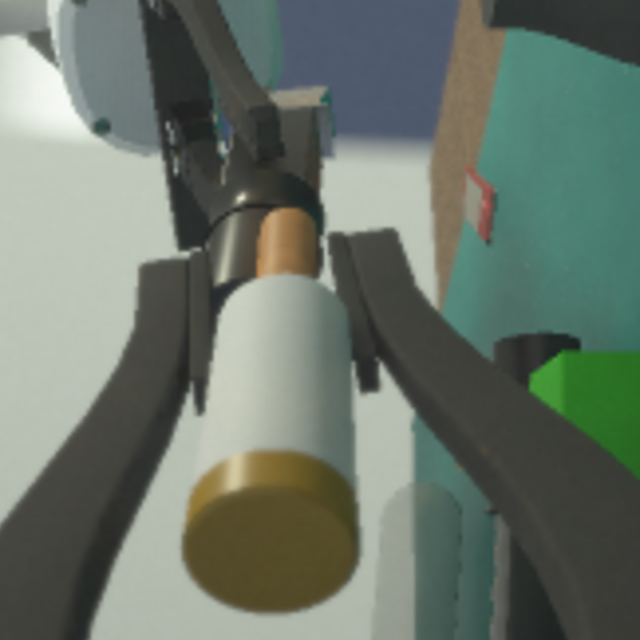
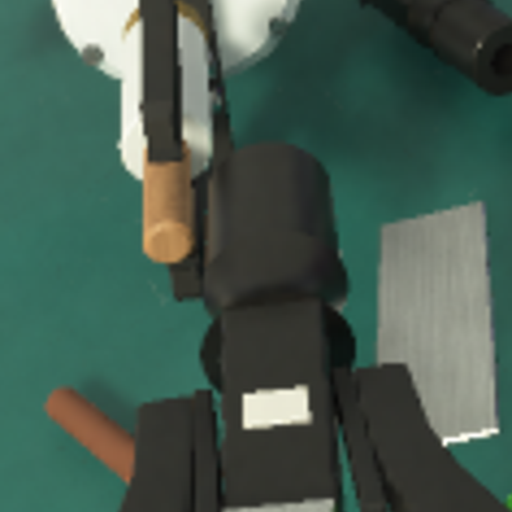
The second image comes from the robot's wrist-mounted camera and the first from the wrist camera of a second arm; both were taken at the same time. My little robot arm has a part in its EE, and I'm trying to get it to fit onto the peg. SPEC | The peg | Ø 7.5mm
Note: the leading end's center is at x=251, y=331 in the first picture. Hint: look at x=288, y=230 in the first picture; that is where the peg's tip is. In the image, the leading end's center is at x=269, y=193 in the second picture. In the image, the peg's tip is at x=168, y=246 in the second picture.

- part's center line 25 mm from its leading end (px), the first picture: x=263, y=247
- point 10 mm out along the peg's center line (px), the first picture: x=290, y=200
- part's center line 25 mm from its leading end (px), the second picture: x=275, y=305
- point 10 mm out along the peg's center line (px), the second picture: x=169, y=287
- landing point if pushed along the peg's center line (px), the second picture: x=269, y=190
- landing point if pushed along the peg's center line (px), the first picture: x=251, y=333
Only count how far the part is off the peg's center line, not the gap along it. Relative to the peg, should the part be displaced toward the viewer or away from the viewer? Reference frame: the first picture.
Toward the viewer
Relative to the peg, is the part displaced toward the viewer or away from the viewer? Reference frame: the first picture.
Away from the viewer
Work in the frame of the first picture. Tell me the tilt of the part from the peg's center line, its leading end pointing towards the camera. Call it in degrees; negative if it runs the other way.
-3
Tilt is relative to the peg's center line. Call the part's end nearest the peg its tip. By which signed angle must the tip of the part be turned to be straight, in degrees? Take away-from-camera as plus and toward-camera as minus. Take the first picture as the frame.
-3°
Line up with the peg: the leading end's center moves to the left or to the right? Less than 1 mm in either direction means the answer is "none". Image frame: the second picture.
left
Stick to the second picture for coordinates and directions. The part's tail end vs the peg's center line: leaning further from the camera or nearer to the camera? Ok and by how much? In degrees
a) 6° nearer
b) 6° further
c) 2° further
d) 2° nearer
c
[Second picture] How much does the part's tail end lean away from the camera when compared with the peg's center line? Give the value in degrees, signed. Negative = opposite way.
2
